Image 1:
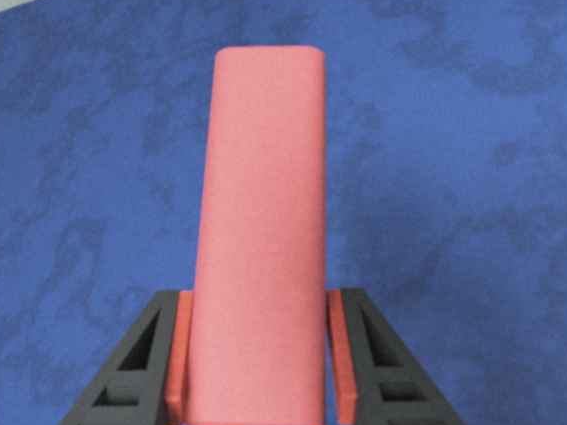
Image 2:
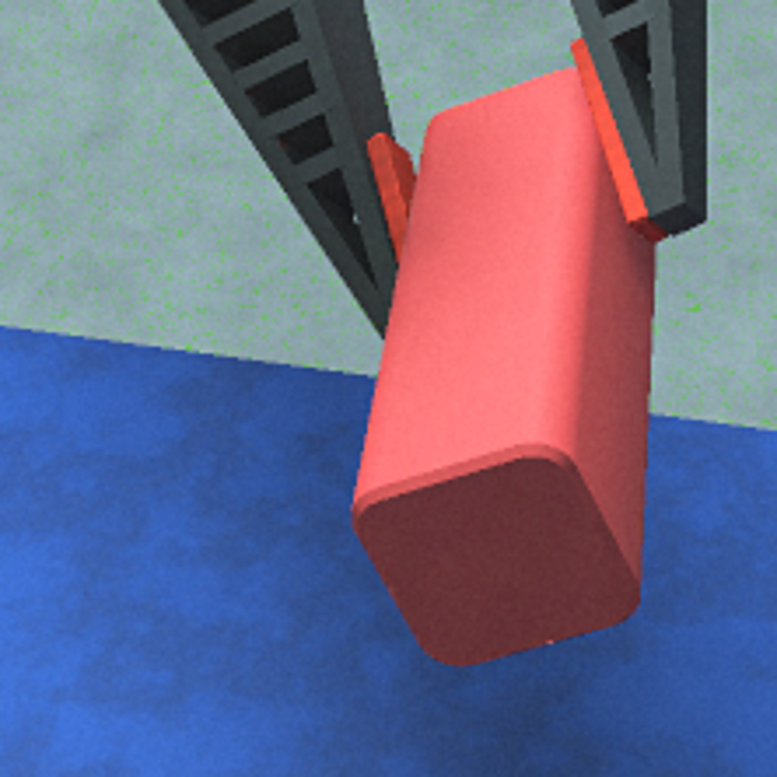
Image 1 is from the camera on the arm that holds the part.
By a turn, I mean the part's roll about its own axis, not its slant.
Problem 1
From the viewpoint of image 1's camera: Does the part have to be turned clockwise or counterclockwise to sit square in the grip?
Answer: Clockwise
